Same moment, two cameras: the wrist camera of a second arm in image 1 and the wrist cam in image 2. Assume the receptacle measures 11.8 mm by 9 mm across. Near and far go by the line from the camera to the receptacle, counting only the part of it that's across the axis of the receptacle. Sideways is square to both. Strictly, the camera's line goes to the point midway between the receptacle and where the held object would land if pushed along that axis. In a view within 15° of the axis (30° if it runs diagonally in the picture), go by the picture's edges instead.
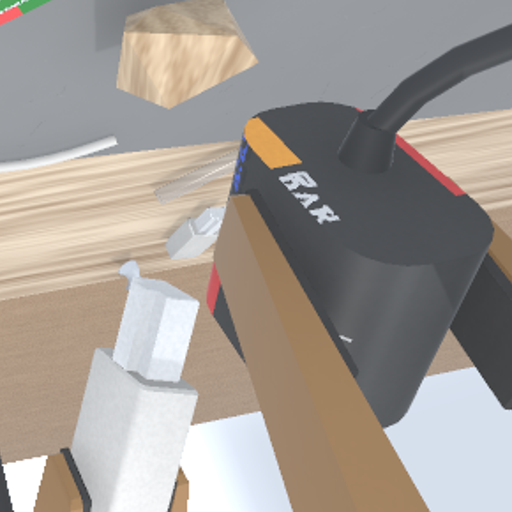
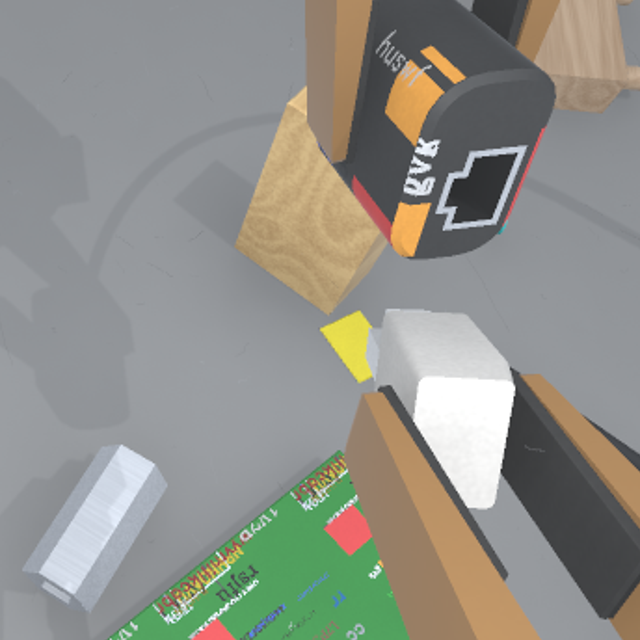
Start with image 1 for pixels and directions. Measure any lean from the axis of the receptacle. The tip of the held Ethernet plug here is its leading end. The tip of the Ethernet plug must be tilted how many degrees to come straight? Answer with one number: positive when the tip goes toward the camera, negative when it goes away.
+33°
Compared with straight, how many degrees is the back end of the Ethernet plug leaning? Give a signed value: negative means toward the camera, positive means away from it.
-33°
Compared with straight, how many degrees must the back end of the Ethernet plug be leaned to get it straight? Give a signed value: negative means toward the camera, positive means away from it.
+33°
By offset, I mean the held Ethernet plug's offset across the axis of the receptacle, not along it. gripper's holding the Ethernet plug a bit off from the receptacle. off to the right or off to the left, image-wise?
to the left
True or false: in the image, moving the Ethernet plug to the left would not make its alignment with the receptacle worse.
False
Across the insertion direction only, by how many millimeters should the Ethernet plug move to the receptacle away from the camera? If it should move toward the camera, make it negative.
-10 mm
